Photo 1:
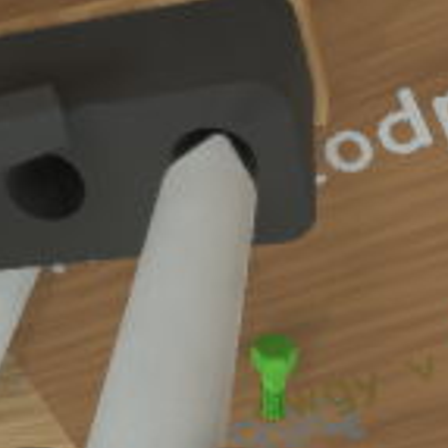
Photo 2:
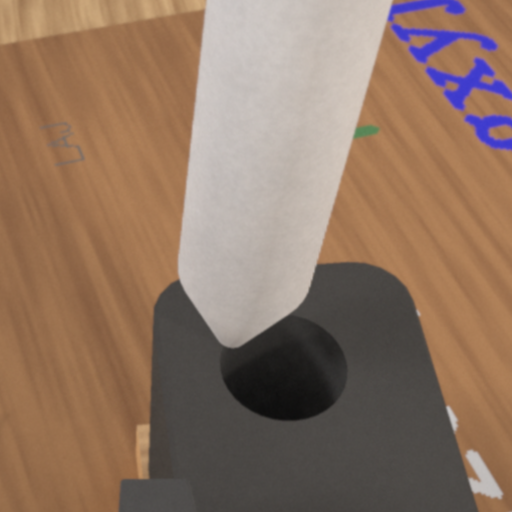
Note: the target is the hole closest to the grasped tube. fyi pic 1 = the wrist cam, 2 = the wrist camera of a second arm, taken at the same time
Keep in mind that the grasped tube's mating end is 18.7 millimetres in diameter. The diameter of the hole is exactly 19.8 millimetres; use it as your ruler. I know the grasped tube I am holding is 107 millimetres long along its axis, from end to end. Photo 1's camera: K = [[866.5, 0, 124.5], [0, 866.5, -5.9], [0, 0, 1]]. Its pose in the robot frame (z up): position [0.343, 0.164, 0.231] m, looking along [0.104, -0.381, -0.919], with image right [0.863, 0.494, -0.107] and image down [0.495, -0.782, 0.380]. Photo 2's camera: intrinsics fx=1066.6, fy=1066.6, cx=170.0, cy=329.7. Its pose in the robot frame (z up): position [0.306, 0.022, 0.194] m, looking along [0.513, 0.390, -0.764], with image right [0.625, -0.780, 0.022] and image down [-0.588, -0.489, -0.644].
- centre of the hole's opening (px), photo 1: [213, 165]
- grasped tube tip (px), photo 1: [219, 143]
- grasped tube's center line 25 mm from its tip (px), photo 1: [203, 220]
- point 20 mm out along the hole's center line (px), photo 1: [203, 222]
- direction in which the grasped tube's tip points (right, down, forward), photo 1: [0.22, -0.42, 0.88]
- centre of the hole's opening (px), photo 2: [283, 365]
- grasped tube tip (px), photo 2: [231, 334]
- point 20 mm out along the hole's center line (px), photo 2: [300, 287]
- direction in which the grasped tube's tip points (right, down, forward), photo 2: [-0.06, 0.55, 0.83]
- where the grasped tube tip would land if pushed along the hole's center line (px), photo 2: [229, 350]
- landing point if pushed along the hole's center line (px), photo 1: [221, 133]

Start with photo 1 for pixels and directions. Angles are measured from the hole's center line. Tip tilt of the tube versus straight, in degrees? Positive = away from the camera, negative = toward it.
-2°

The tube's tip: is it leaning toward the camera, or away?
toward

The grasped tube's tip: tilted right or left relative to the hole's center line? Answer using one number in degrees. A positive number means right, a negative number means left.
1

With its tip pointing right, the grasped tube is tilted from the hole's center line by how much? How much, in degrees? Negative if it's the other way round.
1

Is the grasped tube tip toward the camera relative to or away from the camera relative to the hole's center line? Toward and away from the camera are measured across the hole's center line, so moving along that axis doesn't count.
toward

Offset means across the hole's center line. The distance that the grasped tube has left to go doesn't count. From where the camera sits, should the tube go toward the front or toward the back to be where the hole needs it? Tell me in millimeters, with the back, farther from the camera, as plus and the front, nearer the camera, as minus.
+9 mm
